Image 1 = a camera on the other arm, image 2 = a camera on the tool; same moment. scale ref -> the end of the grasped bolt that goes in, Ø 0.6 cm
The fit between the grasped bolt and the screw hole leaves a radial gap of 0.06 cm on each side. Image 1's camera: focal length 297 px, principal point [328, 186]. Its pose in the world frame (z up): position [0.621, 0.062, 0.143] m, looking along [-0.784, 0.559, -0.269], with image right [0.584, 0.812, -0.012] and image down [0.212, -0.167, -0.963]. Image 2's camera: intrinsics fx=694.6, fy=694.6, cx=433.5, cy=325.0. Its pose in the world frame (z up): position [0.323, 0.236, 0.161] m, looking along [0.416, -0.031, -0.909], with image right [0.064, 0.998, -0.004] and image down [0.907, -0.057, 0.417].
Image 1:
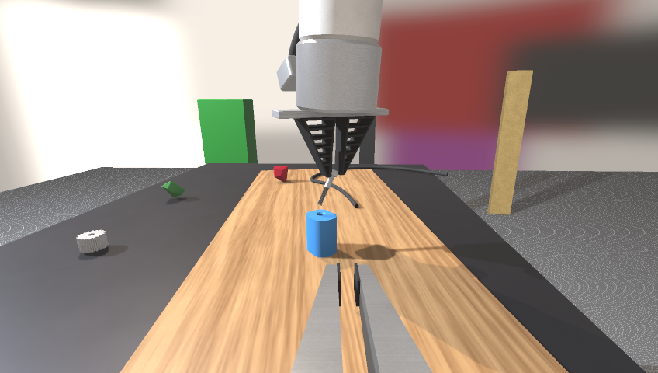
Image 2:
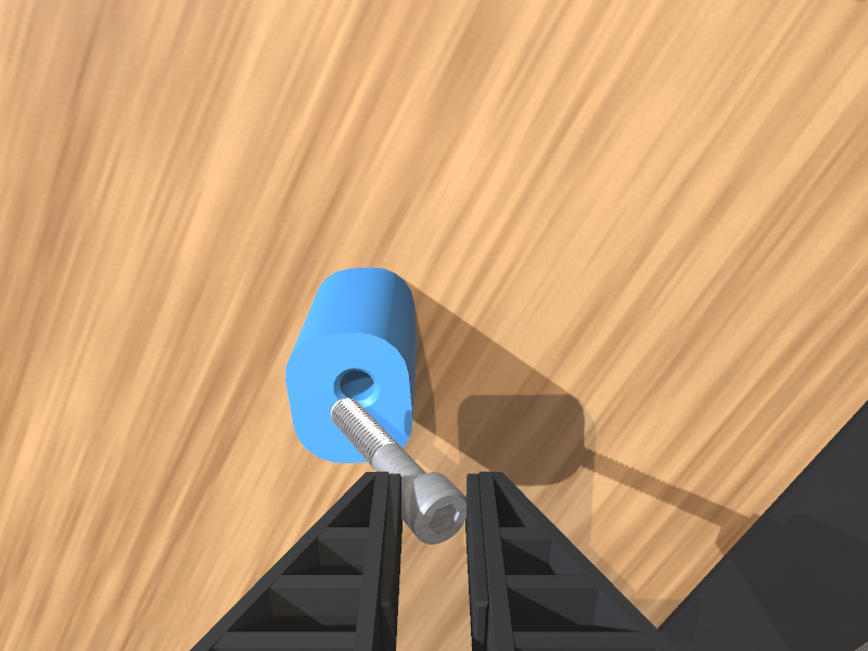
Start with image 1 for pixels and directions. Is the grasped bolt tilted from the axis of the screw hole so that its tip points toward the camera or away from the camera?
toward
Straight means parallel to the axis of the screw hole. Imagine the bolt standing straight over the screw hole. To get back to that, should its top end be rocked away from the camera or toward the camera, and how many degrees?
Toward the camera, 18 degrees.
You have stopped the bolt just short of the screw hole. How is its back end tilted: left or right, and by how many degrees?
Right, 25°
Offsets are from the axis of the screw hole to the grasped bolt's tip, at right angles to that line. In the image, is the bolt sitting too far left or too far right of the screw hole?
Left
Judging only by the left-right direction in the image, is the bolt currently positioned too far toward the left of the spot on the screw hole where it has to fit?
Yes
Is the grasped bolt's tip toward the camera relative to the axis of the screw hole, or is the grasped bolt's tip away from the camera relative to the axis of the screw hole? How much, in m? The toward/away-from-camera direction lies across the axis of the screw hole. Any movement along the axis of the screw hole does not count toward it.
0.0002 m toward
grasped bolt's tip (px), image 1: [319, 204]
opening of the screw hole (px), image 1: [320, 213]
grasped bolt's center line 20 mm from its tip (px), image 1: [327, 186]
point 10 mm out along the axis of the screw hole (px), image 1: [320, 204]
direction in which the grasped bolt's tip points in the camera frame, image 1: [-0.40, 0.92, -0.05]
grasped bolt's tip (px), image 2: [344, 410]
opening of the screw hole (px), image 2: [356, 388]
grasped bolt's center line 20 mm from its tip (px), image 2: [391, 462]
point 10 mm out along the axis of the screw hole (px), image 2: [351, 414]
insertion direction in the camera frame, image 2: [0.00, -0.42, 0.91]
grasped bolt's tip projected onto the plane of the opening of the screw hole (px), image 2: [350, 386]
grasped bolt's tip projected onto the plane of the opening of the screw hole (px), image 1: [319, 213]
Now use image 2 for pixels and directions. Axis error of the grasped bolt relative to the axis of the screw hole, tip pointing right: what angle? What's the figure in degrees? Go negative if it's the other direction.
-29
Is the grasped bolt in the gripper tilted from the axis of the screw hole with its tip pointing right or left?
left
